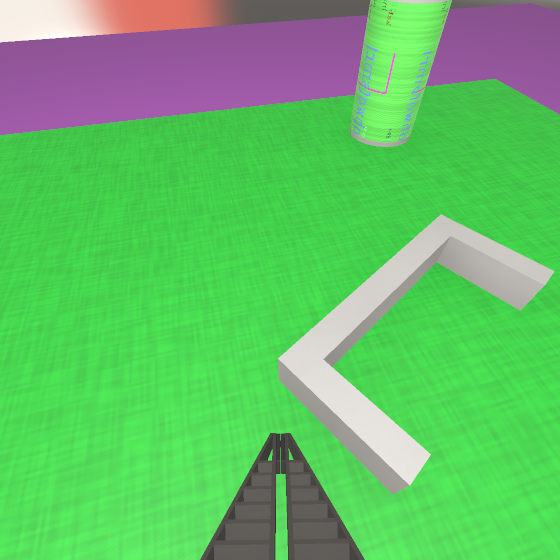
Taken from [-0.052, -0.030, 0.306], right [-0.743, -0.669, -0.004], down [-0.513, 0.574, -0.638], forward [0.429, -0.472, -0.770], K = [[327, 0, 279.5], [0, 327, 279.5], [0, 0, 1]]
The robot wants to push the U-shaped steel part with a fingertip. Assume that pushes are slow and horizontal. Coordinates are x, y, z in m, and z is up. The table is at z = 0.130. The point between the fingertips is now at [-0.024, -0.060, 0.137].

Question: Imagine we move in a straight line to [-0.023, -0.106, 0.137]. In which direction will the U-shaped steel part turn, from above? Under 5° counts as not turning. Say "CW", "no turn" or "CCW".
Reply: no turn
